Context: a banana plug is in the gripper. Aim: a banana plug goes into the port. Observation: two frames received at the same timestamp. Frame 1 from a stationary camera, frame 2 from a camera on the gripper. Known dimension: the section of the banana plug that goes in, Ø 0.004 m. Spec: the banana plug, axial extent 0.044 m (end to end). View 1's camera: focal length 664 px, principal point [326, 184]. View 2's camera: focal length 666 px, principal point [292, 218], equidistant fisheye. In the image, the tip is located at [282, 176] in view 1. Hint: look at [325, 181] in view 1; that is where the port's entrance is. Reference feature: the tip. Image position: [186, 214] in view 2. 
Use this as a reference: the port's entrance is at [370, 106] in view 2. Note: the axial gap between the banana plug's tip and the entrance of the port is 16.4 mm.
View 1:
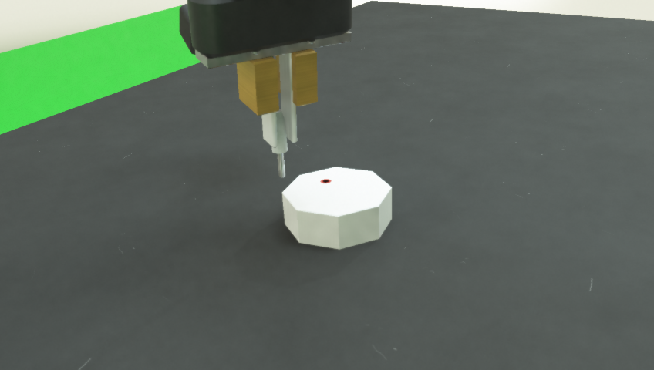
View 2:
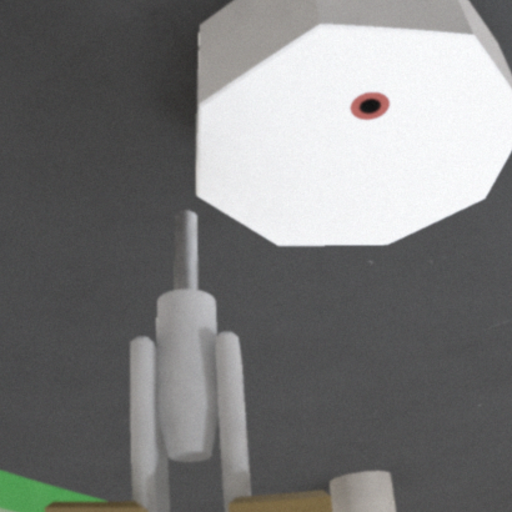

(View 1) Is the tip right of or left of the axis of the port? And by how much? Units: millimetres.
left, 28 mm

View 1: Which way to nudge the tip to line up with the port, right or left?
right

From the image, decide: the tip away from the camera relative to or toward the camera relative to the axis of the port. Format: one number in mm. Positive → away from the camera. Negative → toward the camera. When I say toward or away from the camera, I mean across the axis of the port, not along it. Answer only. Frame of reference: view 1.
-23

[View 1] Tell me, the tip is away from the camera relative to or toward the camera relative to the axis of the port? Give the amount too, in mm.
toward, 23 mm

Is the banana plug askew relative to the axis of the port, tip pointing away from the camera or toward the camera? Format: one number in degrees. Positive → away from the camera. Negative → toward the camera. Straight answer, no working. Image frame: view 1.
0

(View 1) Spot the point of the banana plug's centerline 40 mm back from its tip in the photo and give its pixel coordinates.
[276, 117]

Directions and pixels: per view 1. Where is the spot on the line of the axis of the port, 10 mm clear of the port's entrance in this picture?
[325, 167]

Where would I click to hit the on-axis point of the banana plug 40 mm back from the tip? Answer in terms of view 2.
[189, 430]

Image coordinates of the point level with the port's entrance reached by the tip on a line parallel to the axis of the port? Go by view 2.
[186, 146]

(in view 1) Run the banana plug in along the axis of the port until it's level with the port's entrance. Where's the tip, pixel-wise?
[284, 199]
